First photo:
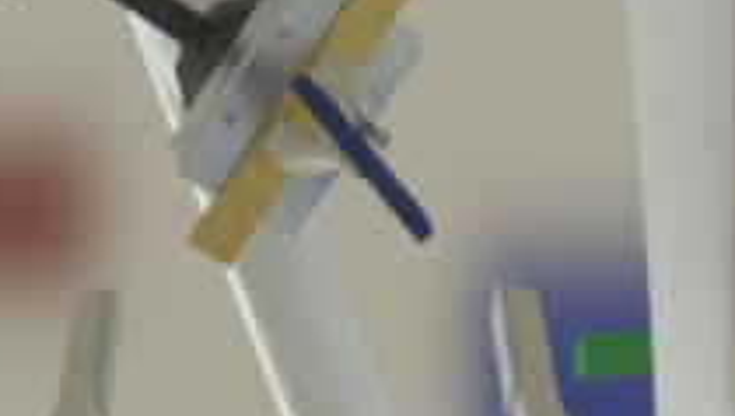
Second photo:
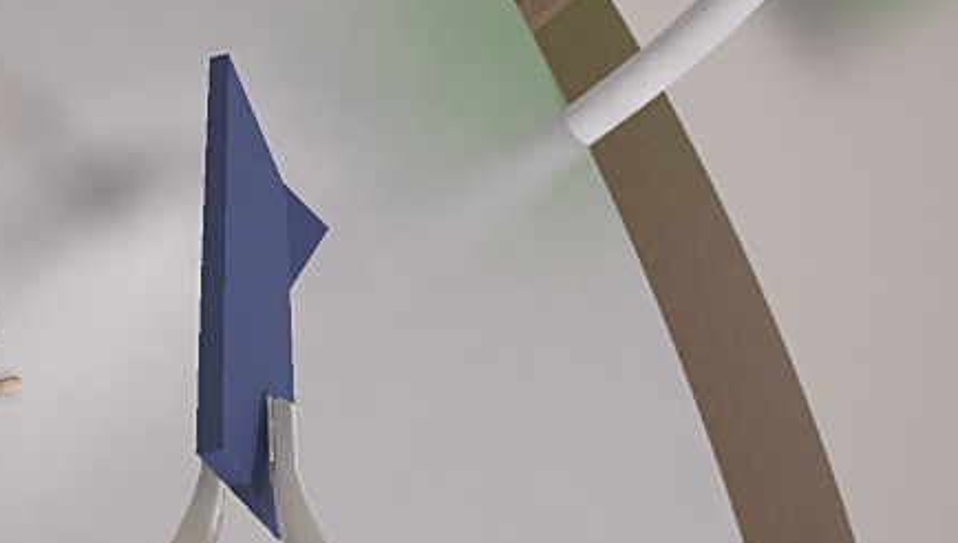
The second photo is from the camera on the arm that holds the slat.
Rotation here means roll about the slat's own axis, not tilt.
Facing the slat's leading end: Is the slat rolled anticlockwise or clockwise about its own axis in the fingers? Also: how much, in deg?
17 degrees clockwise
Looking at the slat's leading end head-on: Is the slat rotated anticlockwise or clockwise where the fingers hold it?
clockwise
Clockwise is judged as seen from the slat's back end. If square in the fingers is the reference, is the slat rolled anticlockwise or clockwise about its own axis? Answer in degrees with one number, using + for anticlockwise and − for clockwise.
+17
